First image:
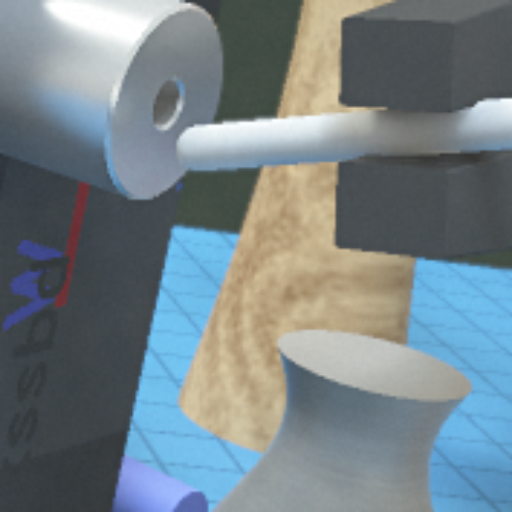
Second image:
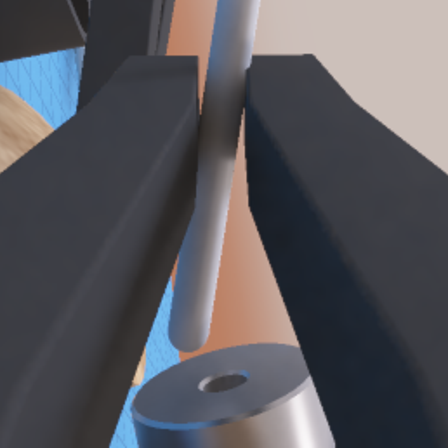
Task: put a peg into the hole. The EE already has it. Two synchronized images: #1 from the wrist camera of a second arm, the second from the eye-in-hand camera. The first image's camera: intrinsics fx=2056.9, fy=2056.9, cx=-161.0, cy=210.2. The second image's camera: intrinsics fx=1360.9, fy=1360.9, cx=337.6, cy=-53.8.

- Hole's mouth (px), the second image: (224, 380)
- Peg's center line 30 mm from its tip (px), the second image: (231, 48)

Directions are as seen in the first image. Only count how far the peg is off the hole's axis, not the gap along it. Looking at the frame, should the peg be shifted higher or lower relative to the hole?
Higher
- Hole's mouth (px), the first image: (168, 104)
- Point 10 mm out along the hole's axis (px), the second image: (204, 281)
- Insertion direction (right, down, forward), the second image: [0.19, 0.98, 0.08]
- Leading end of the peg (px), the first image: (180, 150)
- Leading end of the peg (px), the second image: (185, 350)
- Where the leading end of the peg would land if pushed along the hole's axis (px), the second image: (191, 381)
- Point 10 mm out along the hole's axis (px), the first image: (263, 133)
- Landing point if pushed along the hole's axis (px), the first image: (151, 140)

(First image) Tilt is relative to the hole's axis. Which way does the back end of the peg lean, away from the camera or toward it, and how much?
Toward the camera, 4.9 degrees.

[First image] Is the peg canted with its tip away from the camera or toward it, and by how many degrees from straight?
Tip away from the camera, 4.9°

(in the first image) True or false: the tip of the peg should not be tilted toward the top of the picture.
False

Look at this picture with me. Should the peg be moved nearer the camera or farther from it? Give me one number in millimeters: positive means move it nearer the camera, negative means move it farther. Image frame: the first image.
-0.9 mm

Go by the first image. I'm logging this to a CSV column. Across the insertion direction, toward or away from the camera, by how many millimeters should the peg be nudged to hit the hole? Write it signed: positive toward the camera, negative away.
-0.9
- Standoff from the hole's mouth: 3.1 mm

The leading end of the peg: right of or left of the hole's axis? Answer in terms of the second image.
Left
